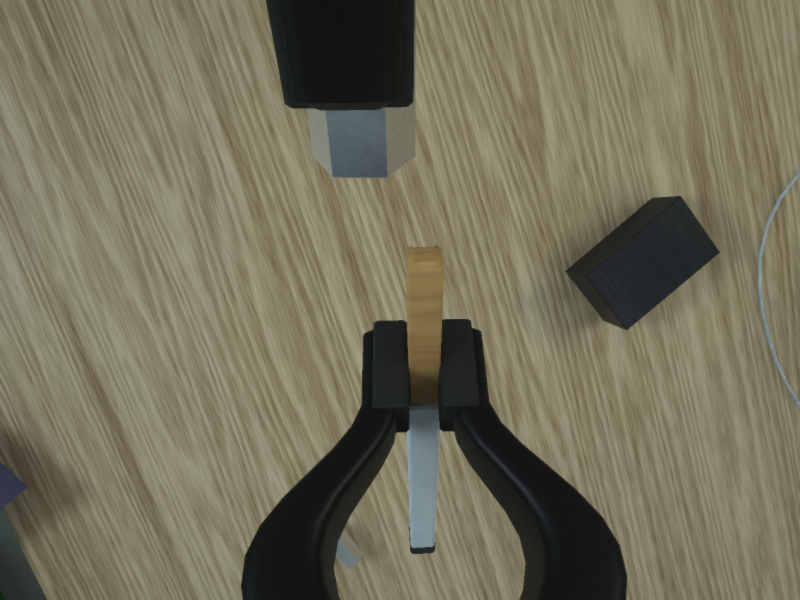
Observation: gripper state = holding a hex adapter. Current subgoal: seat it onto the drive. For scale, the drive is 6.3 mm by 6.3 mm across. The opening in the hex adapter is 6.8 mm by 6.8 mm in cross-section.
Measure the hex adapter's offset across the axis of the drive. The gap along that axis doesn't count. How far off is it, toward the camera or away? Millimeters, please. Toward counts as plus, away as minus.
-3 mm

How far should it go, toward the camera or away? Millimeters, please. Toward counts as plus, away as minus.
+3 mm

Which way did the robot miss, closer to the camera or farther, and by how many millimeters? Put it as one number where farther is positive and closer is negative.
+3 mm

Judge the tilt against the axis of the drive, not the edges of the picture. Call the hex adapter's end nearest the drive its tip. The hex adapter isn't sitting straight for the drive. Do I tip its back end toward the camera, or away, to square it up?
Toward

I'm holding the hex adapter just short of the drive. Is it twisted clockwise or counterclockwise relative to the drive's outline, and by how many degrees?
Clockwise, 3.9 degrees.

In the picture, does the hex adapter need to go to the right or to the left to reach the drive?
It needs to go to the right.

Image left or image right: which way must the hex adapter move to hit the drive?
Image right
